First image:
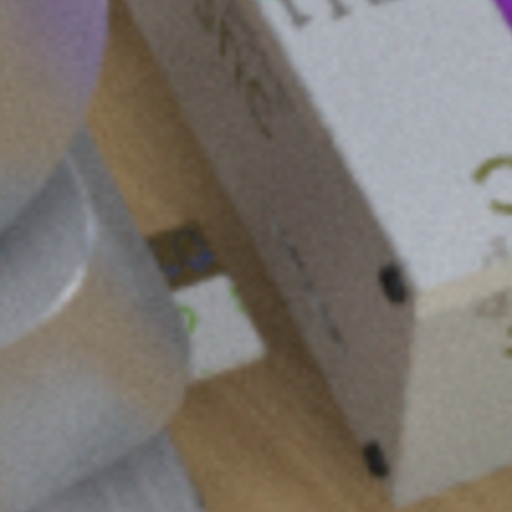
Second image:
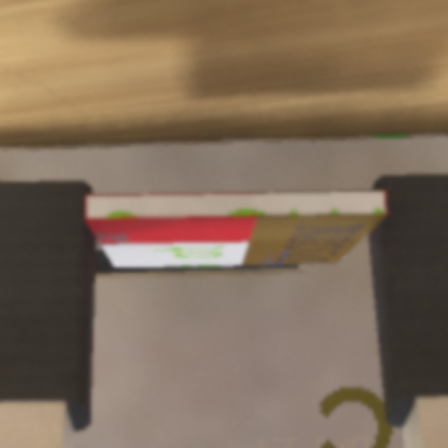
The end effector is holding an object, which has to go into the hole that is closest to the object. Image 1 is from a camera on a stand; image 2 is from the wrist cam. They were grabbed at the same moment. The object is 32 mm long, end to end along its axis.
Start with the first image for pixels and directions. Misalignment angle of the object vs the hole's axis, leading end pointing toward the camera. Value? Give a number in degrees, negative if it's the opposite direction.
0

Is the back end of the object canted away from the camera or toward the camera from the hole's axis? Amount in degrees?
0°

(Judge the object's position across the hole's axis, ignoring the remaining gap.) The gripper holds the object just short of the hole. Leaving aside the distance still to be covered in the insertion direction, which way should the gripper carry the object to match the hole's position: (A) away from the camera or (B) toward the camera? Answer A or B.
B

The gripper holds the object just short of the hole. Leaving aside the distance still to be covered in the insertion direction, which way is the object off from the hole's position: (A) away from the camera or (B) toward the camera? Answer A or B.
A
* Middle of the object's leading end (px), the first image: (231, 287)
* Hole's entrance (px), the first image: (308, 286)
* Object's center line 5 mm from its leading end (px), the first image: (198, 298)
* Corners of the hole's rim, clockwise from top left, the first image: (273, 215), (344, 348), (343, 359), (272, 226)
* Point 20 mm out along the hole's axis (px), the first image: (179, 332)
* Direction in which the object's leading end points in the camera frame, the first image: [0.92, -0.32, 0.24]
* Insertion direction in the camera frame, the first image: [0.92, -0.32, 0.24]
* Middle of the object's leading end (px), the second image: (225, 255)
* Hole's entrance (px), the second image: (193, 258)
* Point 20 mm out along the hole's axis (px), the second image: (192, 233)
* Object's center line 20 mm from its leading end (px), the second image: (230, 227)
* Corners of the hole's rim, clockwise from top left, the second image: (88, 248), (298, 242), (299, 267), (88, 273)
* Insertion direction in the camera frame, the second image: [0.03, 0.12, 0.99]
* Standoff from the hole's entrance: 10.5 mm
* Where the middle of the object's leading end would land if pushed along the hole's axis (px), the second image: (223, 267)
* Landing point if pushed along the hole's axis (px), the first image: (298, 263)

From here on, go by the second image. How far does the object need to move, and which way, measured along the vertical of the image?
1.1 mm toward the top

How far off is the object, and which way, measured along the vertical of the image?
1.1 mm toward the bottom
